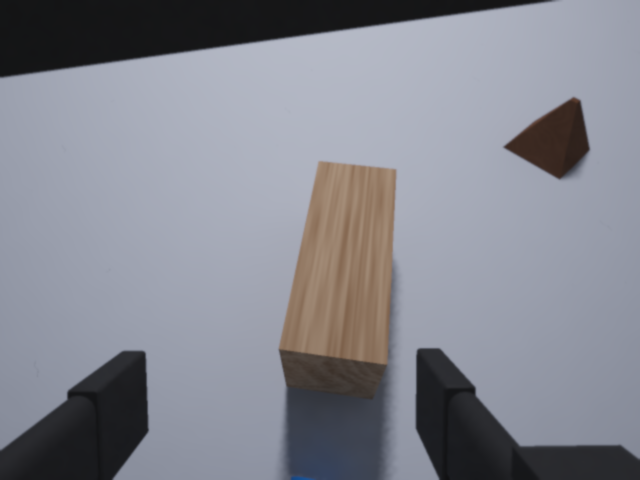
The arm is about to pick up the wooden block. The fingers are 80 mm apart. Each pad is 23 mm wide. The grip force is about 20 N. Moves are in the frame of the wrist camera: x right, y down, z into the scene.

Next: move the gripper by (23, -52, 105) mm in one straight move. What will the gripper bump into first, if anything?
Nothing

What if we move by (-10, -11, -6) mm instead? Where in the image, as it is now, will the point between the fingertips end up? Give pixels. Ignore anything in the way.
(246, 360)

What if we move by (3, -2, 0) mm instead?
(293, 385)

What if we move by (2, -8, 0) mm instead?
(290, 364)
